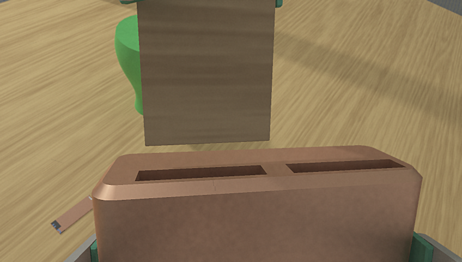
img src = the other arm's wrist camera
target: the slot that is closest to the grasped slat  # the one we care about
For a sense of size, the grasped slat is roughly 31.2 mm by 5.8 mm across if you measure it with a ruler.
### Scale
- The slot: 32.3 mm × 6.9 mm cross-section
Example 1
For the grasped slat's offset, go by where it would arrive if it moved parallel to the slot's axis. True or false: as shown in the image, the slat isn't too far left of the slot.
True
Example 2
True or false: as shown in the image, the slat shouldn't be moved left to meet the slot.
False
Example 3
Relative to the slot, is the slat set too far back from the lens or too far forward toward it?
Too far back from the lens, 2.6 mm.
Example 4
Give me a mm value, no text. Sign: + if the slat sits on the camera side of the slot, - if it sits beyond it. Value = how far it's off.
-2.6
